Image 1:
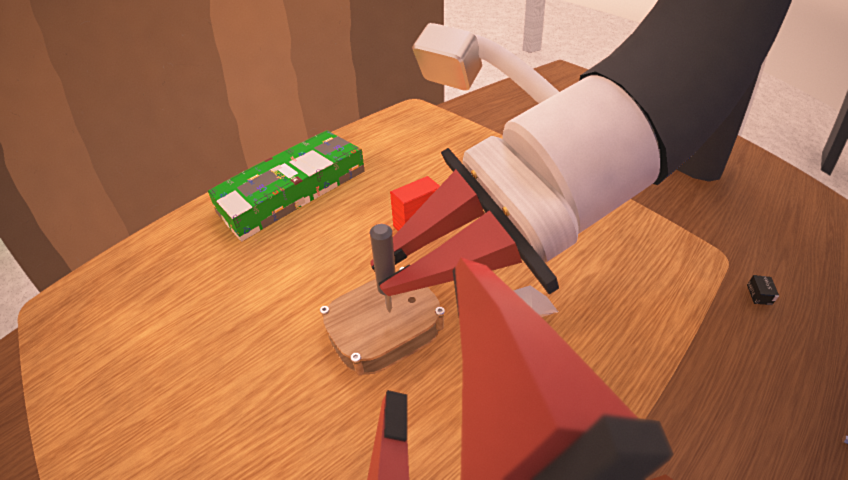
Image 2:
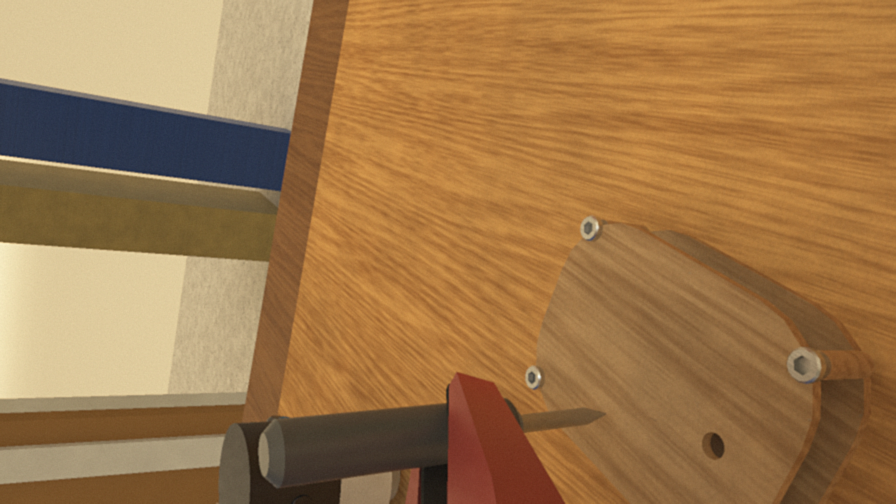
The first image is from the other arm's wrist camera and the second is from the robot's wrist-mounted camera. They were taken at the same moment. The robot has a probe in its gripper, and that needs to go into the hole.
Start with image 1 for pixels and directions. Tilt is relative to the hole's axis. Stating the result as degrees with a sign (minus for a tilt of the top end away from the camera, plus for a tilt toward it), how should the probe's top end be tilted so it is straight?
-4°

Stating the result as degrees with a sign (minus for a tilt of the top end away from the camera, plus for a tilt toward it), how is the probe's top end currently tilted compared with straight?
+4°

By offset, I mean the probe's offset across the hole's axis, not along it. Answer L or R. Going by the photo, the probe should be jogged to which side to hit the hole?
R

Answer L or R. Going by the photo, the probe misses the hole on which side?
L

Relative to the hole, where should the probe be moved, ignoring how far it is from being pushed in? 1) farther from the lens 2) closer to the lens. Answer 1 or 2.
1

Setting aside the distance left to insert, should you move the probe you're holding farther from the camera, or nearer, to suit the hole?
Farther
